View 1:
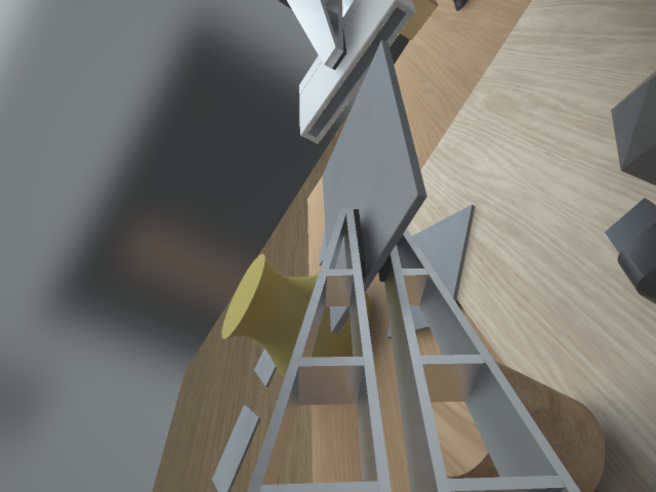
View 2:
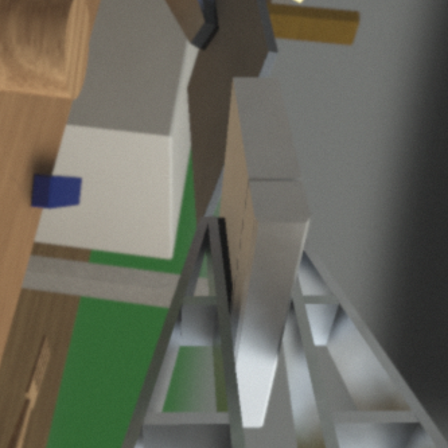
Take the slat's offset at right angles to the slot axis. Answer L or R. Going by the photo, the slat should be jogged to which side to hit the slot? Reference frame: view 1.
R

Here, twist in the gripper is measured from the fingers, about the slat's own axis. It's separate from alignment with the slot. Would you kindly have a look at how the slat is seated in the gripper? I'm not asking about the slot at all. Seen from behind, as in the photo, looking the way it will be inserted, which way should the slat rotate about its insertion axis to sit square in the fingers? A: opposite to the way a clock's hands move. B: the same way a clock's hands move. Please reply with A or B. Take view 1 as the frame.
A

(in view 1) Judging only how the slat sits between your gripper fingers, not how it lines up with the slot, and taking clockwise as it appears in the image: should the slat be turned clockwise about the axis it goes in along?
No

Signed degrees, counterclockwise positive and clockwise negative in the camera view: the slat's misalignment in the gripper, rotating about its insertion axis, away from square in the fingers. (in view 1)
-17°

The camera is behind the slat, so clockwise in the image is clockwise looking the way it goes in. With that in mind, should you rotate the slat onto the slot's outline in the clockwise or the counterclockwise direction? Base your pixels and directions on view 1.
Rotate it in the clockwise direction.

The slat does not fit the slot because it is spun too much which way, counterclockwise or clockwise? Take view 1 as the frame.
counterclockwise

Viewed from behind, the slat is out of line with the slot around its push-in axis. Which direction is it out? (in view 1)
Counterclockwise

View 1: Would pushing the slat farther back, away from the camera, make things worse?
Yes
